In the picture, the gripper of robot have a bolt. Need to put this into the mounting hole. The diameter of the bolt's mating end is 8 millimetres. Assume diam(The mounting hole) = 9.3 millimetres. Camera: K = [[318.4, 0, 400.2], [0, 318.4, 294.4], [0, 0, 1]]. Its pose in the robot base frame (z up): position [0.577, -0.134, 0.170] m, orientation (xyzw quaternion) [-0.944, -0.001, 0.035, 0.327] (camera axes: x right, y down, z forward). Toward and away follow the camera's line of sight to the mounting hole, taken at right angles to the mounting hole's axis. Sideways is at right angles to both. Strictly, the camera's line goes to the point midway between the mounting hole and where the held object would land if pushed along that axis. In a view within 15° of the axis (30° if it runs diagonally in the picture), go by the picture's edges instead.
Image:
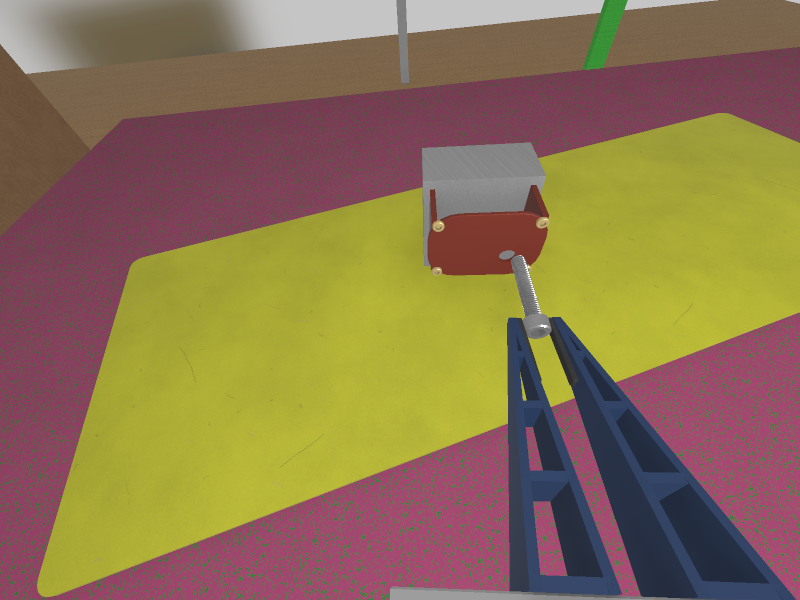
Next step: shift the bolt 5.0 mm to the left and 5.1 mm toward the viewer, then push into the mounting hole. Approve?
Yes. It's already straight, so go ahead.

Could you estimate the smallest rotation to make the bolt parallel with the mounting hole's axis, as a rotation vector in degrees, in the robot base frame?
[0, 0, 0]

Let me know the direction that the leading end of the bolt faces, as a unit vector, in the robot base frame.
[0.00, 1.00, 0.00]

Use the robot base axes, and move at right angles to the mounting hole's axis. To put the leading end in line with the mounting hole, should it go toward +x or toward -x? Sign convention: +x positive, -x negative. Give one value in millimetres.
-6.6
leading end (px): [517, 259]
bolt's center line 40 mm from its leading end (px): [533, 317]
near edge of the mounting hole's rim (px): [505, 250]
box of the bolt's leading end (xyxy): [510, 255, 524, 264]

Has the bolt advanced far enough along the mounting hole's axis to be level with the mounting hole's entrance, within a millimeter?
yes
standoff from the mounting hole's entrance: 0.1 mm
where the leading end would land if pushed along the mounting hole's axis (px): [517, 259]
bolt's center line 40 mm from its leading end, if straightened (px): [533, 317]
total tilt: 0 deg
